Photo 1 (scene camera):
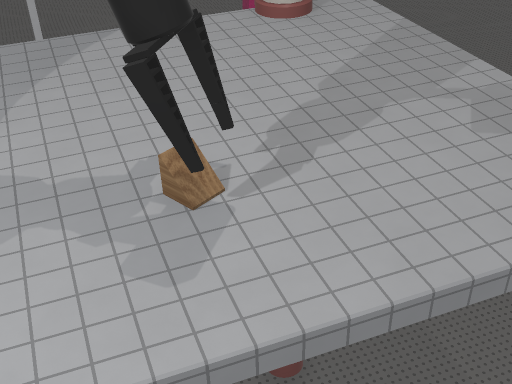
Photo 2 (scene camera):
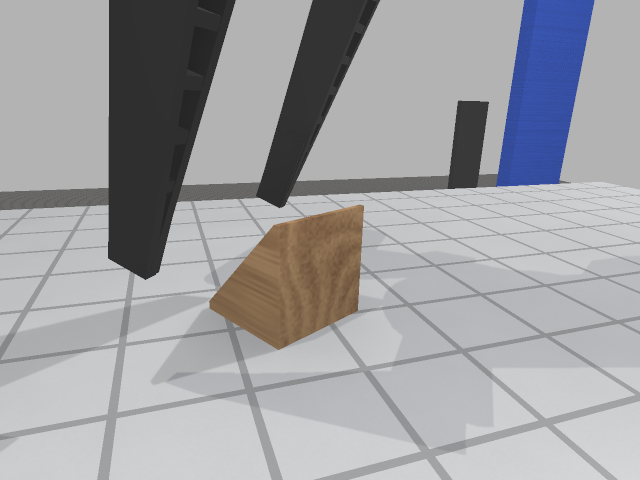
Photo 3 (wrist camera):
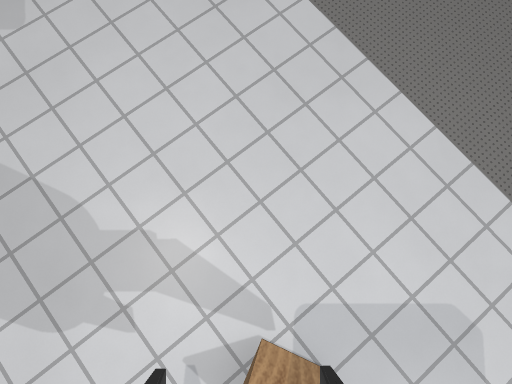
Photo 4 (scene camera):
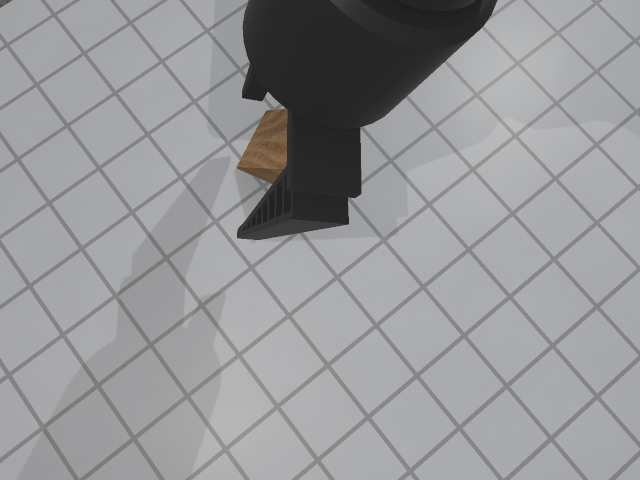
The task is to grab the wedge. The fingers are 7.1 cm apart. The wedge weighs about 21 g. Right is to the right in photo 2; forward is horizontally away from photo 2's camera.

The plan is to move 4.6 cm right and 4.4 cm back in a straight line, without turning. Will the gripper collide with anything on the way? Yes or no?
Yes
